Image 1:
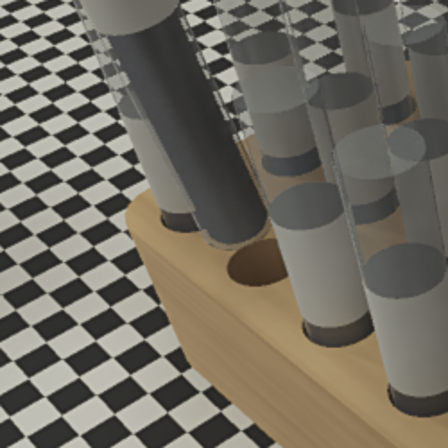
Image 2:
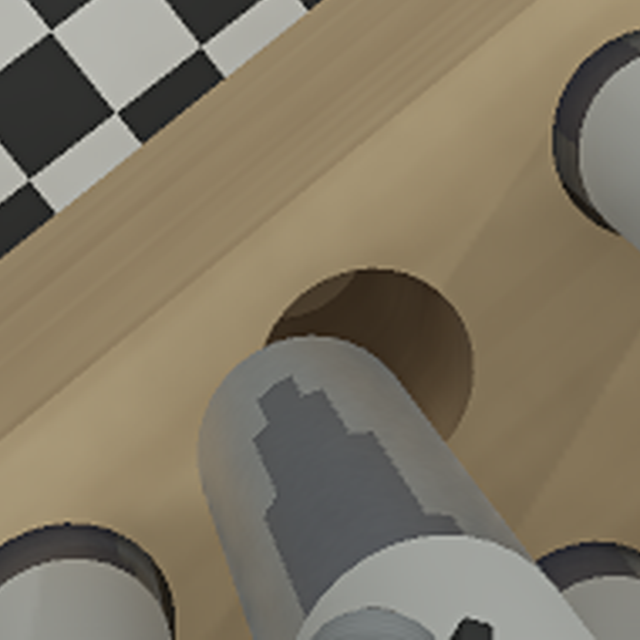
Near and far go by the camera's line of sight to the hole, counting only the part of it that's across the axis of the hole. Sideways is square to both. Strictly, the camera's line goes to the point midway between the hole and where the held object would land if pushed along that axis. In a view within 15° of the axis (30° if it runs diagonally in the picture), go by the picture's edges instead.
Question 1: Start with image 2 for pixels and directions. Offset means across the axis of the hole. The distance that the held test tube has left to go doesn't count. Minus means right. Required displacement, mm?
-6 mm
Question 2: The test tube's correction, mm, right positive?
6 mm
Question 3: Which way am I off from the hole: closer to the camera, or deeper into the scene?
Closer to the camera.
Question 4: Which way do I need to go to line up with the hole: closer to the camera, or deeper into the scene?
Deeper into the scene.
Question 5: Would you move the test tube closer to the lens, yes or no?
No
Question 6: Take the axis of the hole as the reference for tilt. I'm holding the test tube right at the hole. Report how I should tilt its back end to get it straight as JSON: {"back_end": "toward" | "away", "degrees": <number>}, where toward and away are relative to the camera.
{"back_end": "away", "degrees": 5}
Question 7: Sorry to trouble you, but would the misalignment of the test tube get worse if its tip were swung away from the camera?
Yes
